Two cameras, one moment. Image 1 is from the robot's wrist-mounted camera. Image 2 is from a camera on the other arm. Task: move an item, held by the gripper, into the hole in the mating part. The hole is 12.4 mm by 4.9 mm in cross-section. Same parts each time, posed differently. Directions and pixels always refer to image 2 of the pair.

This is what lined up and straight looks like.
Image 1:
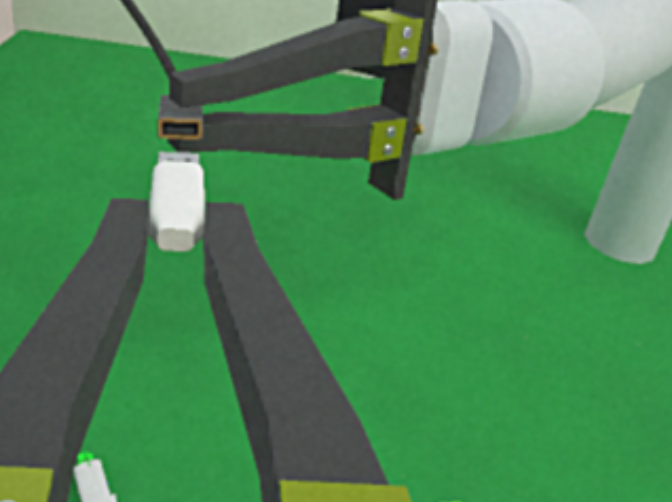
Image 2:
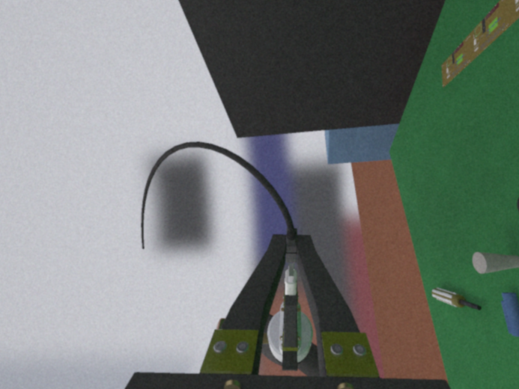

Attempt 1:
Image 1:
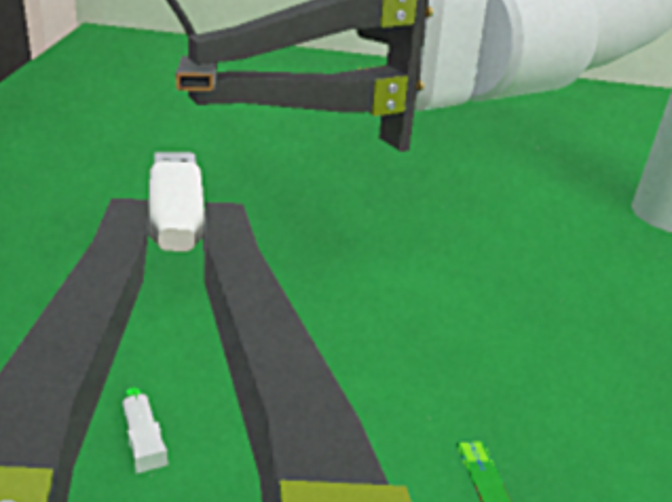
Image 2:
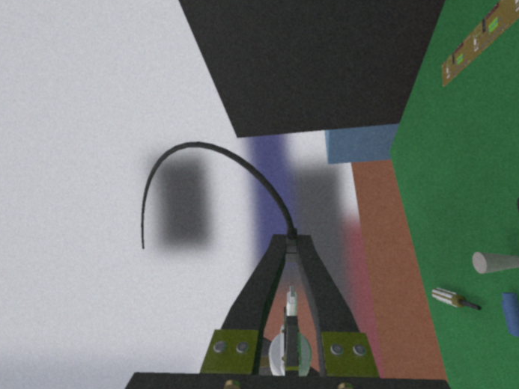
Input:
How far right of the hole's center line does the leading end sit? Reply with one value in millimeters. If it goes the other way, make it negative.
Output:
2
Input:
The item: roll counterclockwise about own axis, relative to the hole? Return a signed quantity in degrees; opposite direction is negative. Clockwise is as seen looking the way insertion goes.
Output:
-3
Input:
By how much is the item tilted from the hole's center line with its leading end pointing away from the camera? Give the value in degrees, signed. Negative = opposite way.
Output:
7
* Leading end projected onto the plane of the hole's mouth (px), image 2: (293, 253)
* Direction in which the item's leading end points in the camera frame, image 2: [0.01, -0.76, -0.65]

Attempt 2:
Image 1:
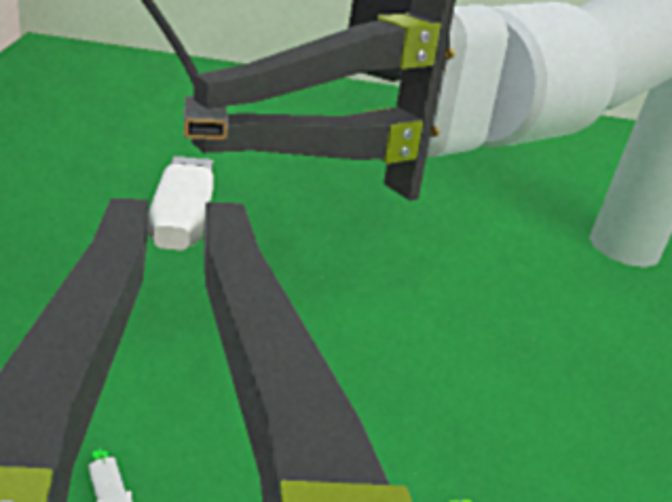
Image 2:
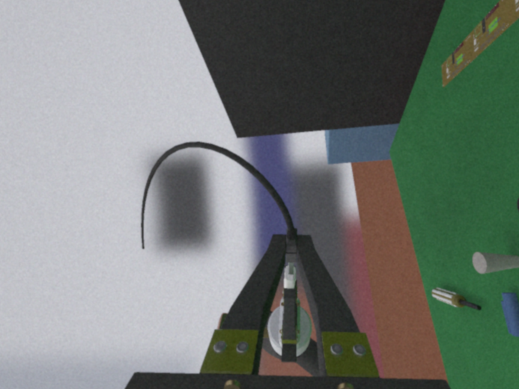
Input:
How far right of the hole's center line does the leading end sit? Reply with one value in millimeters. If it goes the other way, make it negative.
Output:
0
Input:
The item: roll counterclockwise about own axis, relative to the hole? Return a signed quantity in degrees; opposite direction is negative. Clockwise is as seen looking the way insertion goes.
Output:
0
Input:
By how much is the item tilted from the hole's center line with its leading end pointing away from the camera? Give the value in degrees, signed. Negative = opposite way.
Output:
-7
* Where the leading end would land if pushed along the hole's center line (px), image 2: (291, 249)
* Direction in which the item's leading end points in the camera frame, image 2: [0.04, -0.58, -0.82]

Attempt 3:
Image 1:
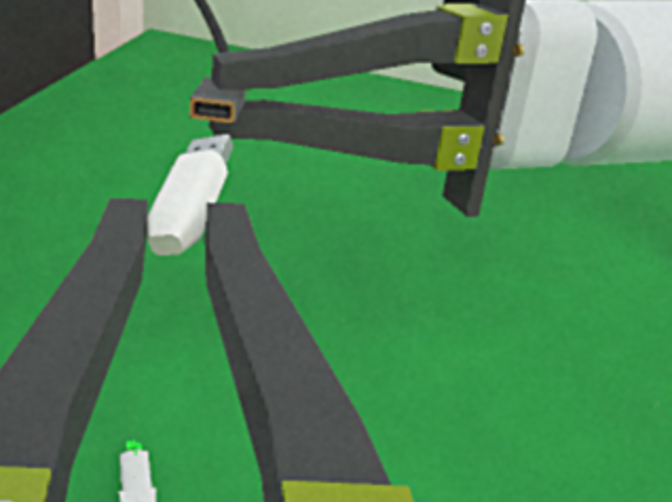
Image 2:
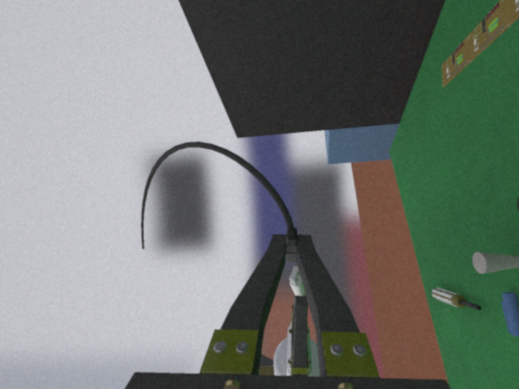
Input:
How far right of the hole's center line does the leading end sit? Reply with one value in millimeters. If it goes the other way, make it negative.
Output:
3
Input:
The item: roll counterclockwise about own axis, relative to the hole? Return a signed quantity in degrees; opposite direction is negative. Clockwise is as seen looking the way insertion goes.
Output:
21
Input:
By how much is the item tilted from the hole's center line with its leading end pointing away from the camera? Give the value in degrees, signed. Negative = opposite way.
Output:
-3
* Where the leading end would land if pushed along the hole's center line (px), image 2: (294, 259)
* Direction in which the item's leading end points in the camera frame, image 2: [-0.19, -0.63, -0.75]

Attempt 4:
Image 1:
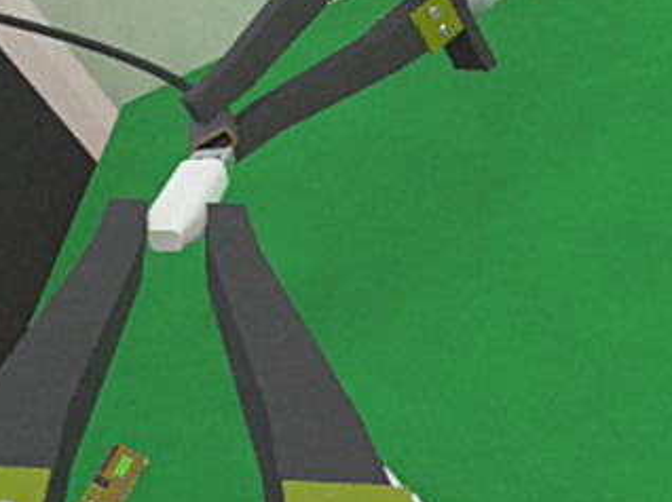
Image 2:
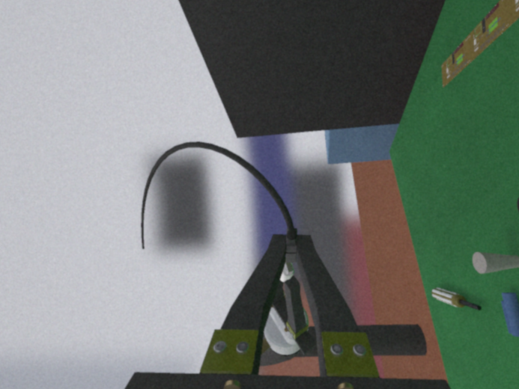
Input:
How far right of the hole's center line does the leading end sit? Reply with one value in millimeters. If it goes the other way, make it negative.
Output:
-2
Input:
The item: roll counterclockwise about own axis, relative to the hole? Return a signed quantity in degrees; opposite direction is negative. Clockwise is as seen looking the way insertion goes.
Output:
-20
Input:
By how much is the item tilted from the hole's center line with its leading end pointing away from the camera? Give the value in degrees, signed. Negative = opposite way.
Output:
-16
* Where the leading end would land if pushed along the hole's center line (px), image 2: (288, 255)
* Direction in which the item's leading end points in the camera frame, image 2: [0.11, -0.43, -0.90]

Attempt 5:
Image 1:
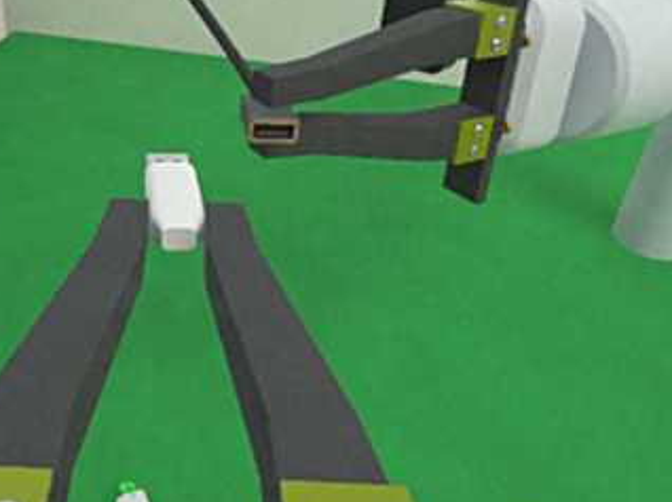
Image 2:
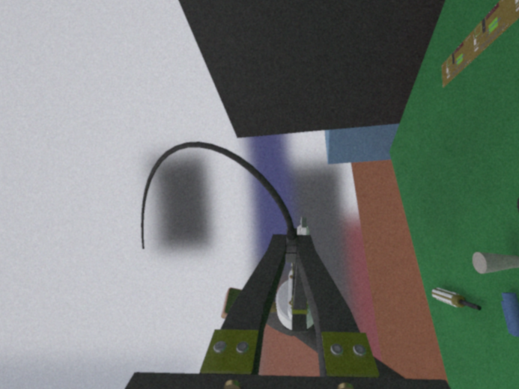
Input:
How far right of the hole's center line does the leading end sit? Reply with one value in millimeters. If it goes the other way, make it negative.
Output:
9
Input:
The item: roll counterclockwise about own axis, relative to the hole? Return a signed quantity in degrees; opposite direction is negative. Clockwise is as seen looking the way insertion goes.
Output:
0
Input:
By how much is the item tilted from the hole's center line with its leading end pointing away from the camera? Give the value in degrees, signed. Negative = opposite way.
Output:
3
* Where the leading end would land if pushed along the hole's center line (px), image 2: (303, 221)
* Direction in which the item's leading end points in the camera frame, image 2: [0.01, -0.71, -0.70]
